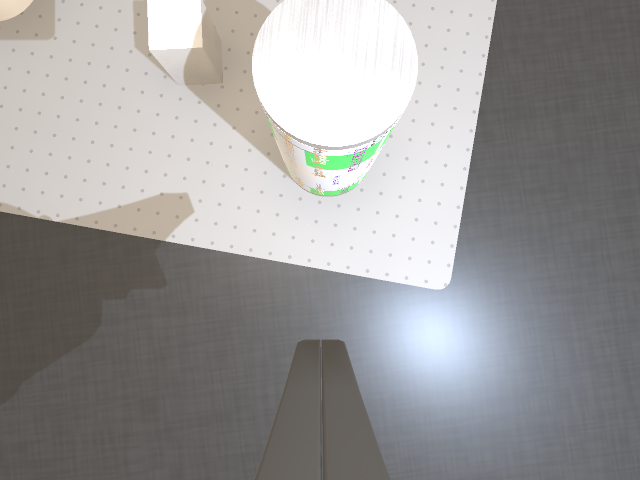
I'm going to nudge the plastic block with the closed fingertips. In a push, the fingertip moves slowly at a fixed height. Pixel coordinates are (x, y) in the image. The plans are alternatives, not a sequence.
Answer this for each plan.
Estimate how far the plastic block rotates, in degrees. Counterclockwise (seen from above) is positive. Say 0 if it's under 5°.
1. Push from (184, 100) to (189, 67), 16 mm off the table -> 0
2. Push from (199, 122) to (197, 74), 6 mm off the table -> 0
